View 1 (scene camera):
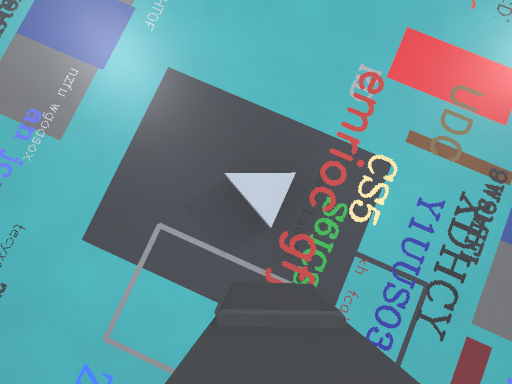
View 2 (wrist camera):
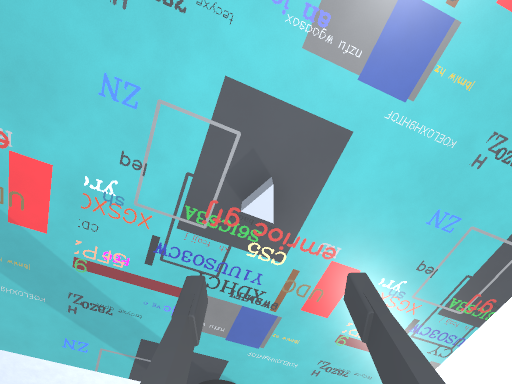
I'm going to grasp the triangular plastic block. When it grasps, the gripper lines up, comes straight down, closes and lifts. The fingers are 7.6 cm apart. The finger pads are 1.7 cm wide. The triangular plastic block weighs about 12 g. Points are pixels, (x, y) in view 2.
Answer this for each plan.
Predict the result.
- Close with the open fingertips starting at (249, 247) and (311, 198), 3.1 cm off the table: The fingers miss it, and close on air.
